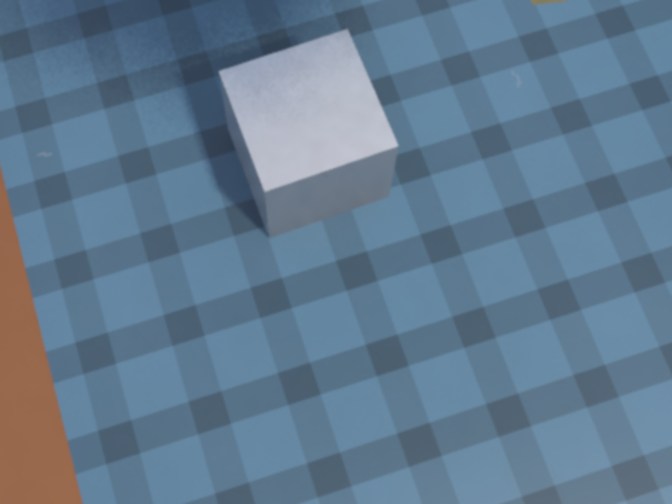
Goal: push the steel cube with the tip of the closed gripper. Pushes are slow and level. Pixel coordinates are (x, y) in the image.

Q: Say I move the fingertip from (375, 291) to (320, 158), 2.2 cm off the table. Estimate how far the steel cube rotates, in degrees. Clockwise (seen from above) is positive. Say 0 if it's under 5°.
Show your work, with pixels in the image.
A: In the image, it goes mostly up.
The center of mass is at (307, 136). Projected to the push's height, it's at (307, 126).
The push's line passes through the center of mass.
Pushing up, through the center of mass, slides it with almost no turn.
Answer: 0
